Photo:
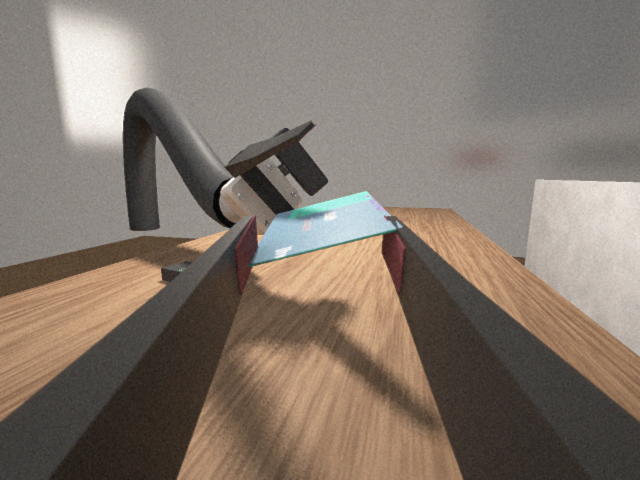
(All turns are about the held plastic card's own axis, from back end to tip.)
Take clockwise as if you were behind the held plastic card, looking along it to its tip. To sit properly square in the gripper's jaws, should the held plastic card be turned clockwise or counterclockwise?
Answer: Clockwise
